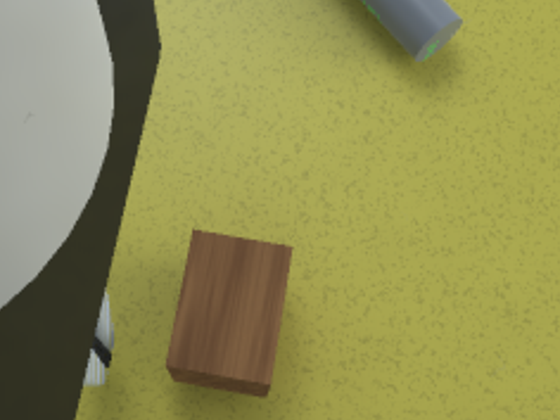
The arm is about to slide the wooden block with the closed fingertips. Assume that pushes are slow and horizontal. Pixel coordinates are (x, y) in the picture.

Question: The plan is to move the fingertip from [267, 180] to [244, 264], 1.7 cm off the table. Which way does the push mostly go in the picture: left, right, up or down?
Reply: down

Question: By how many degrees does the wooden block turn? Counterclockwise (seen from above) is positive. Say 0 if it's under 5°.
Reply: 0
